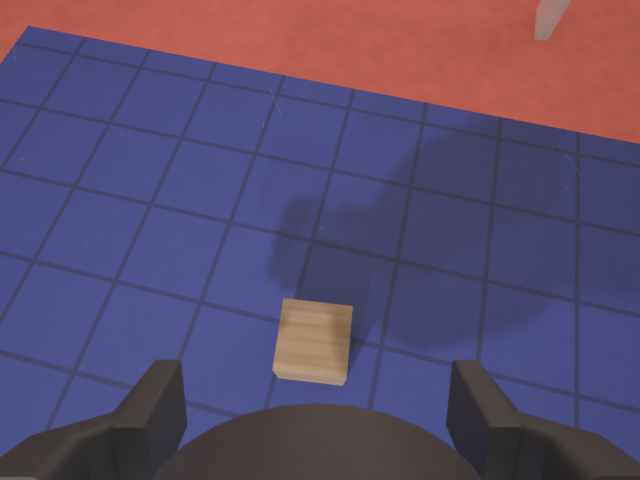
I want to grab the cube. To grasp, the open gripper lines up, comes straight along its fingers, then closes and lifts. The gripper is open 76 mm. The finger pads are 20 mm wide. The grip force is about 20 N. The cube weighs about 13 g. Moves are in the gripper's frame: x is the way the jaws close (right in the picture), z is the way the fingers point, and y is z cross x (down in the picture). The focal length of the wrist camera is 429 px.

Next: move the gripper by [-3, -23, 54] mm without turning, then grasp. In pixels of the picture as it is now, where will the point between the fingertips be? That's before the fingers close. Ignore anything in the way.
[309, 258]

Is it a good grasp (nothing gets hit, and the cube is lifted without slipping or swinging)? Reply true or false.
false
